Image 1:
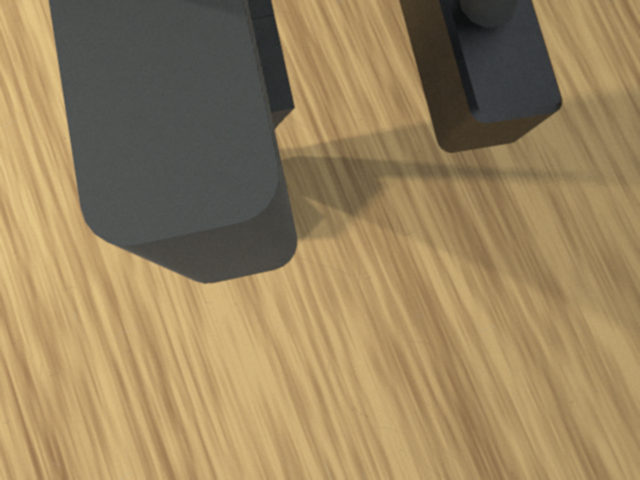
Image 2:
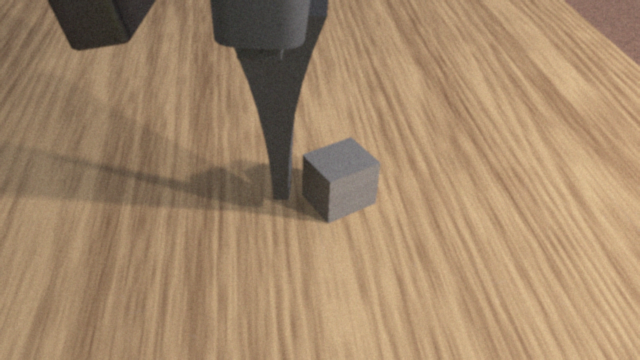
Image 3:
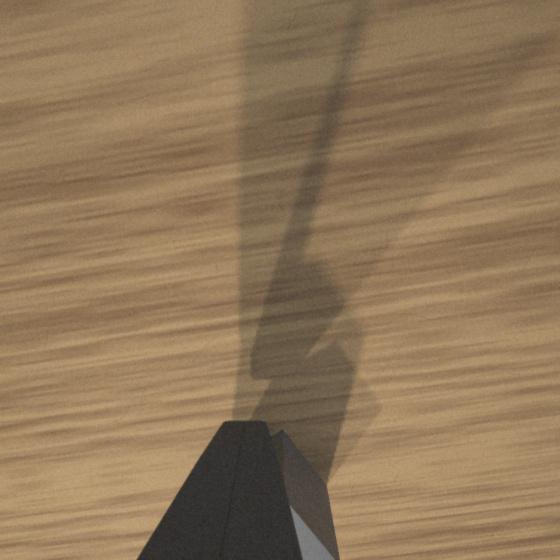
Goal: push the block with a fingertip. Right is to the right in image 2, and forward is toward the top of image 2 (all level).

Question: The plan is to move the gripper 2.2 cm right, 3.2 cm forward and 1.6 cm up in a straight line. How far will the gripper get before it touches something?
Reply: About 1.0 cm
